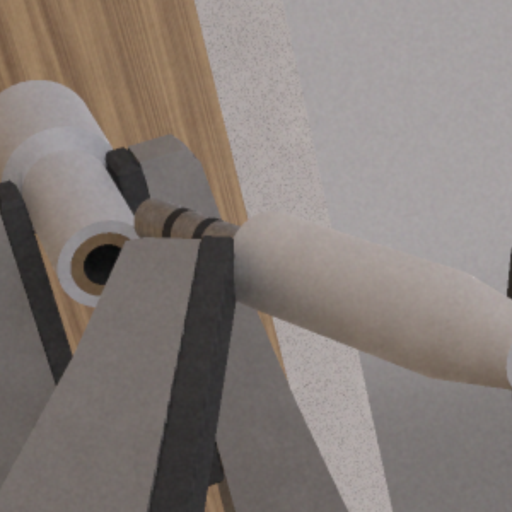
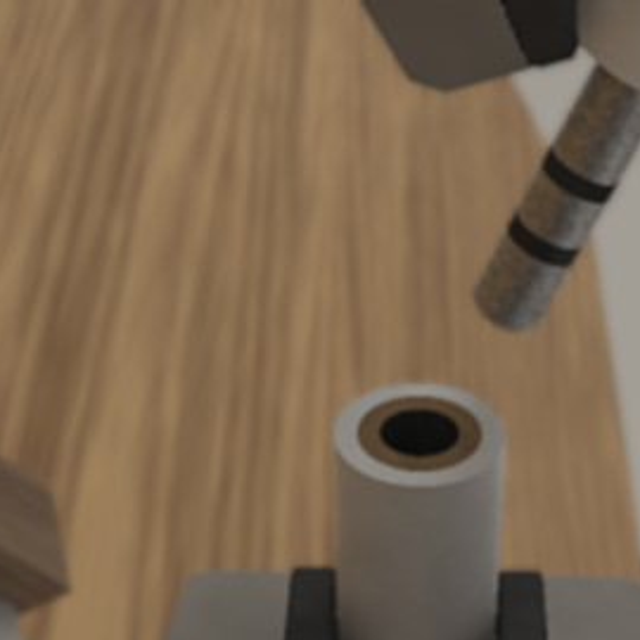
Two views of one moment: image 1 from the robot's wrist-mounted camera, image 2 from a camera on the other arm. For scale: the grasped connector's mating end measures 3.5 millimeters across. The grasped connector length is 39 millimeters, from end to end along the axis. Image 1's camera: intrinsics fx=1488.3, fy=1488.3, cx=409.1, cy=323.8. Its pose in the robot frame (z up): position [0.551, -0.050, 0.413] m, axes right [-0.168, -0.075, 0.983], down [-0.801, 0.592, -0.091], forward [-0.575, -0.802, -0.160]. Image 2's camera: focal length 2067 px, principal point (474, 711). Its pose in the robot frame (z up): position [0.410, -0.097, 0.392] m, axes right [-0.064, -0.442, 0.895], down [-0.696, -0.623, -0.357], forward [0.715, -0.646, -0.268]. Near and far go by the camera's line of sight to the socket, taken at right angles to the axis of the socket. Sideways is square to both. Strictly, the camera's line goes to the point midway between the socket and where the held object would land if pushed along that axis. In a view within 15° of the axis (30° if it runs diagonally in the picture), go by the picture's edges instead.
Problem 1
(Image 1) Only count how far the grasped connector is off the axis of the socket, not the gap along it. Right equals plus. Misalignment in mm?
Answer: 4.7 mm

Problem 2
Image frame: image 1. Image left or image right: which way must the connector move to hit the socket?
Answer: Image left

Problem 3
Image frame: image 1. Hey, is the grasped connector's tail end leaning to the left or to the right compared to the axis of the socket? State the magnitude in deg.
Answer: right, 24°

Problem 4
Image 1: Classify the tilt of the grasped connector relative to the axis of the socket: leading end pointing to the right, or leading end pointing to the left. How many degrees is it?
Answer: left, 24°

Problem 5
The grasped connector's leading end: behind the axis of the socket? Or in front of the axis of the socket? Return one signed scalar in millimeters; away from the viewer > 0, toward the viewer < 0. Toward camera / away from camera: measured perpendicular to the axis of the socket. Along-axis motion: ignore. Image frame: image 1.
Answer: -3.9
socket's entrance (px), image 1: (106, 264)
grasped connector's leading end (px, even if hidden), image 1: (147, 218)
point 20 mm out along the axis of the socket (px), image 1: (171, 388)
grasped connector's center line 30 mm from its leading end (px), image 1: (422, 316)
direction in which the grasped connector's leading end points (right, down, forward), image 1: [-0.72, -0.26, 0.64]
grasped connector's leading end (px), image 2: (500, 316)
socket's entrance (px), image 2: (419, 433)
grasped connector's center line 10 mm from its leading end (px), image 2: (599, 137)
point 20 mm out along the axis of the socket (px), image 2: (426, 29)
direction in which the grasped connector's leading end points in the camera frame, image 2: [-0.43, 0.69, 0.58]
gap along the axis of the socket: 3.4 mm
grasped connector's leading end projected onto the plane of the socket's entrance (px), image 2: (498, 375)
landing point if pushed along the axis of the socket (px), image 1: (136, 200)
